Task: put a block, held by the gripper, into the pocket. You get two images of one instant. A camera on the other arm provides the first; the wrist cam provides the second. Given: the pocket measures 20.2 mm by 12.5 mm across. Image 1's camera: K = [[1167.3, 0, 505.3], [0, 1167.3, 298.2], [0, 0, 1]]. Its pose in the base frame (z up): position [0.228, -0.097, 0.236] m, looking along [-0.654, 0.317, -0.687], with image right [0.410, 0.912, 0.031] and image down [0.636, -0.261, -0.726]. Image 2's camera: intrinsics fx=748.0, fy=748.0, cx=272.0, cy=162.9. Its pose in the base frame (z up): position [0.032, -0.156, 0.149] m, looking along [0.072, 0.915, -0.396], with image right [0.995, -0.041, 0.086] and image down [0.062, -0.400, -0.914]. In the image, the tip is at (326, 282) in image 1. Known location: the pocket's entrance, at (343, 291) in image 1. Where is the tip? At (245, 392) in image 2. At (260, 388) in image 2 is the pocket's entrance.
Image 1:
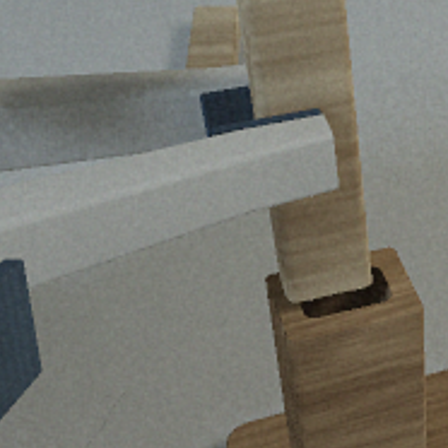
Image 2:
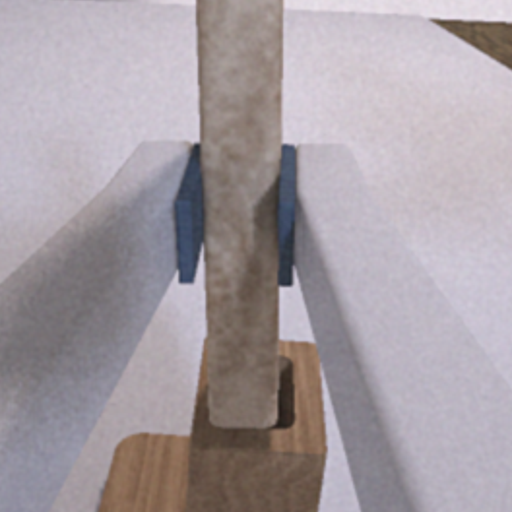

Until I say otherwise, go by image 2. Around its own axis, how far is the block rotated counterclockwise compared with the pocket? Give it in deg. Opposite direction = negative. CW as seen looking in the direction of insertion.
-1.3
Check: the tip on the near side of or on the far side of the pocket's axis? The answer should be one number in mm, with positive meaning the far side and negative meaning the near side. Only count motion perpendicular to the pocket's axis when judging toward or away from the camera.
-3
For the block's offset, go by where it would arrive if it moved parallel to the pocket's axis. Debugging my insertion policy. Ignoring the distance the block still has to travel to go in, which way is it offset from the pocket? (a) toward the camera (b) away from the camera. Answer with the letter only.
a
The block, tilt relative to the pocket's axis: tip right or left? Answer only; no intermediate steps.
Right
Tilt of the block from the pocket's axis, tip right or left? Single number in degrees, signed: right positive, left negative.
4.4
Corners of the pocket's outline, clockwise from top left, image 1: (292, 284), (378, 264), (395, 299), (306, 321)
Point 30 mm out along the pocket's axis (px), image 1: (333, 184)
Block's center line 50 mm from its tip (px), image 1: (300, 82)
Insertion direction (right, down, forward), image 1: [-0.03, 0.73, 0.69]
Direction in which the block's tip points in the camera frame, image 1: [0.00, 0.77, 0.63]
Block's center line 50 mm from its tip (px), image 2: (243, 129)
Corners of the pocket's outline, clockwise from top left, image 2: (229, 351), (293, 356), (295, 431), (222, 425)
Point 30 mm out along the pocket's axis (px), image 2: (274, 245)
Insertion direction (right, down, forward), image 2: [-0.09, 0.91, 0.40]
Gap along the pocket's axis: 1 mm
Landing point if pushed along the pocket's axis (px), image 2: (245, 398)
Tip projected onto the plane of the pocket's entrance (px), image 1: (326, 287)
